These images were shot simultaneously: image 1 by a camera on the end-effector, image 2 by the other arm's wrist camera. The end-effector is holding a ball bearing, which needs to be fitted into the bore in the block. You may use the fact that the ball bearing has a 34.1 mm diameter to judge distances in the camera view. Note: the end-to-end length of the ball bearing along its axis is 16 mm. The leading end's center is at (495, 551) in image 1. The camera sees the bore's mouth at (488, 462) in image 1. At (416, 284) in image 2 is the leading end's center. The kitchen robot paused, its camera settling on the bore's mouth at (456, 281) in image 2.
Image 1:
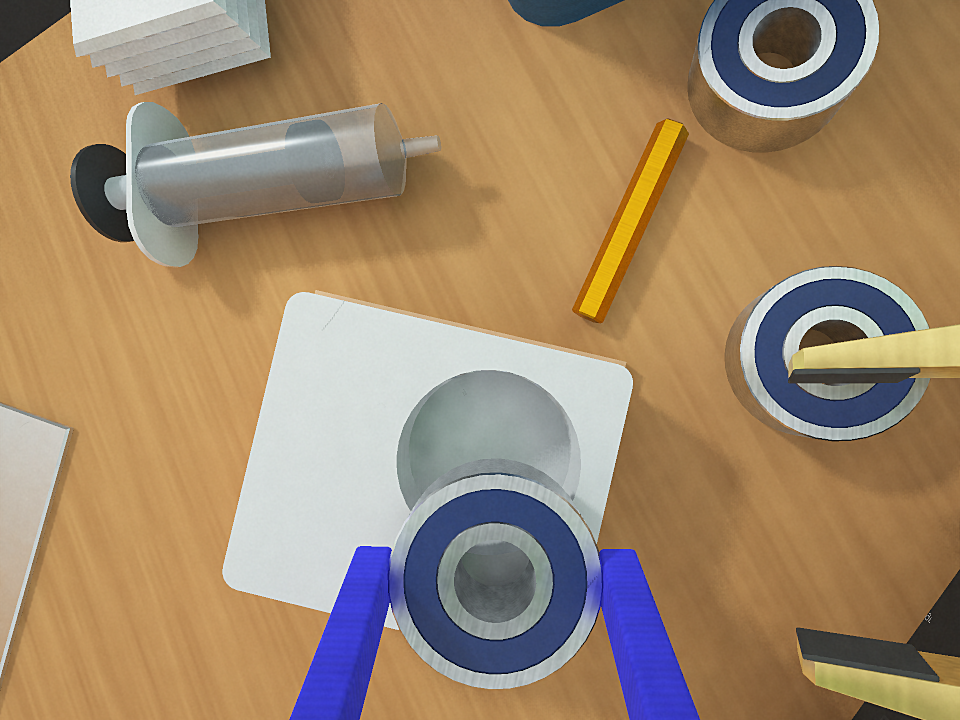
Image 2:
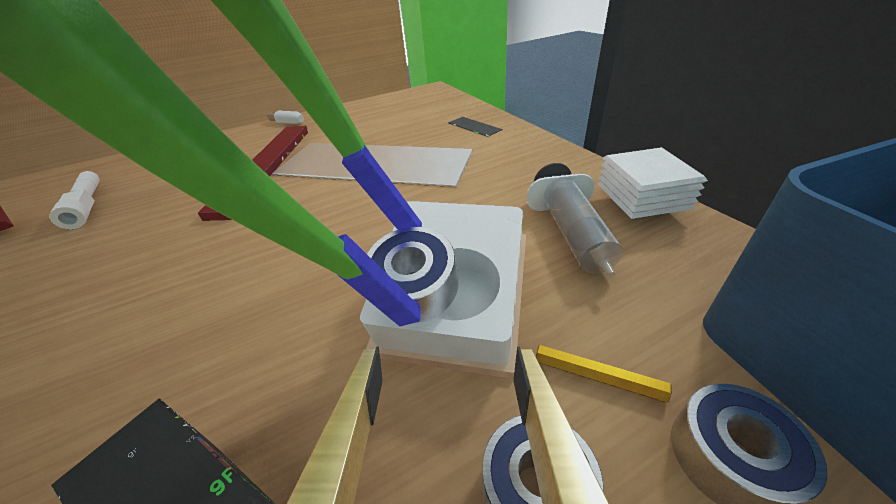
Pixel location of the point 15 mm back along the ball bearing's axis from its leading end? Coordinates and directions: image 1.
(495, 579)

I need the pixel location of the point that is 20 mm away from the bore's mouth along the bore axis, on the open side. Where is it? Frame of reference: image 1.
(486, 481)

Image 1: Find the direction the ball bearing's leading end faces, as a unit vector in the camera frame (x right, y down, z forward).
[0.02, 0.02, 1.00]

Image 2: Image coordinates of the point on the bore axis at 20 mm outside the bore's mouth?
(451, 250)

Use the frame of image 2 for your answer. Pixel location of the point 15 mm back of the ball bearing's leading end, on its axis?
(408, 261)

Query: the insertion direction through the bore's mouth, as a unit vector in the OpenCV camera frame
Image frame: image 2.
[0.11, 0.63, 0.77]

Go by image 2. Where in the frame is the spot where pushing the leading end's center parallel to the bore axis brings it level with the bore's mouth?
(417, 287)

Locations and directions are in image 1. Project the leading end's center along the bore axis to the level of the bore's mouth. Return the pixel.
(495, 547)

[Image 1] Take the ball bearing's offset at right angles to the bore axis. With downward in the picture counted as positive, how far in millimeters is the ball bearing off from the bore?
+16.0 mm

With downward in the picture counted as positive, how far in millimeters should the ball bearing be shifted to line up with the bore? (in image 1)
-16.0 mm

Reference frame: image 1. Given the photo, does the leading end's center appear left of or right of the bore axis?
Right

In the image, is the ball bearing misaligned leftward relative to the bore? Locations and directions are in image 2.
Yes

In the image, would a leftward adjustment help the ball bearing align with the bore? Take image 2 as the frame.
No
